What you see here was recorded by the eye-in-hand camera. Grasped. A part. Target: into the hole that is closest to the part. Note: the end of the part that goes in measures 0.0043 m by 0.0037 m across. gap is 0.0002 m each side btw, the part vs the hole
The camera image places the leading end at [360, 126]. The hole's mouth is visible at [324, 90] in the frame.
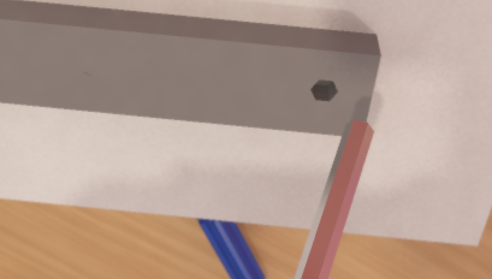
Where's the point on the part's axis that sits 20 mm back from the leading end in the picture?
[321, 246]
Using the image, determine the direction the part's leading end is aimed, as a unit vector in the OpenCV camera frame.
[0.35, -0.82, 0.46]
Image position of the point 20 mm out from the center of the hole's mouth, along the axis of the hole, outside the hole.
[329, 162]
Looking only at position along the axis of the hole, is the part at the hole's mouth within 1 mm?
no
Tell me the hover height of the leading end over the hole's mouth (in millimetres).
18.8 mm
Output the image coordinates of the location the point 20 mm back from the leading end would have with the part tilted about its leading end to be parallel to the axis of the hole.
[372, 216]
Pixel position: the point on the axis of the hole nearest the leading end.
[329, 157]
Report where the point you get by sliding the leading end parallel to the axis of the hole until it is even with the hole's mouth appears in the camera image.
[351, 61]
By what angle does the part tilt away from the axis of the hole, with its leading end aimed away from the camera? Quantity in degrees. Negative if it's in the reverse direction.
-21.8
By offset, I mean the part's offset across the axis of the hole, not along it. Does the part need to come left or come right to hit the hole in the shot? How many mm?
Left, 5.1 mm
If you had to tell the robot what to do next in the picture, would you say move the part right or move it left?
I'd say move it left.
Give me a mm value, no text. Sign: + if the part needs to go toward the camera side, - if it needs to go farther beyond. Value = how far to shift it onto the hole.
-5.2
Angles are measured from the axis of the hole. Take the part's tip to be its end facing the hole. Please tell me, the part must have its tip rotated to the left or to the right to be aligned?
To the left.
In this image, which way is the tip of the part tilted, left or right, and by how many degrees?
Right, 20.8 degrees
